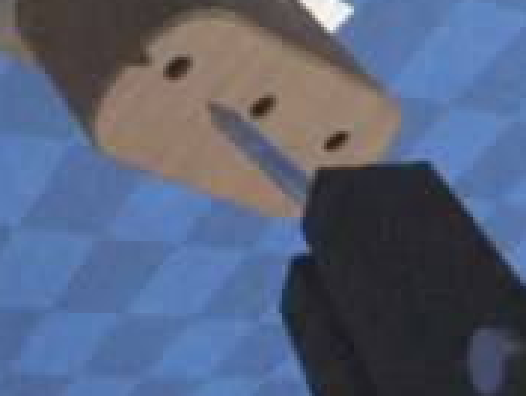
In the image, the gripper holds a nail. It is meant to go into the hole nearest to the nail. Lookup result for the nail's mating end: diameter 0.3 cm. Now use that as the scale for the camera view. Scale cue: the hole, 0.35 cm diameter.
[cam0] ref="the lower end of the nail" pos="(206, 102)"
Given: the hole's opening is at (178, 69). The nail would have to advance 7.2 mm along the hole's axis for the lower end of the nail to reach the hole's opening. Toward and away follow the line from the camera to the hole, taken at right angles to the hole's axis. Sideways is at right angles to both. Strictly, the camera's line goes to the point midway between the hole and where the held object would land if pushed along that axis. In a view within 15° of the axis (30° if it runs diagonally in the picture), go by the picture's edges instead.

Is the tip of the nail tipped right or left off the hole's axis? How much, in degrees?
left, 6°

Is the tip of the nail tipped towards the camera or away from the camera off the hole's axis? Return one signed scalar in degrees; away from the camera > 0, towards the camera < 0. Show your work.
Tip at (206, 102)
20 mm back along its center line: (297, 184)
If it were straight, that would be at (289, 208)
The difference has a component of 12.0 px towards the camera
At about 4.7 px/mm, that's 12.0 / 4.7 = 2.6 mm
Its tail end leans asin(2.6 / 20) = 7° that way, so its tip points away from the camera
Answer: +7

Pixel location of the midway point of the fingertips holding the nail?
(350, 240)

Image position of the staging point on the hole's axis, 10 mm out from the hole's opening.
(215, 116)

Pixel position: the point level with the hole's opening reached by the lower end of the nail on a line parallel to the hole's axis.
(180, 68)
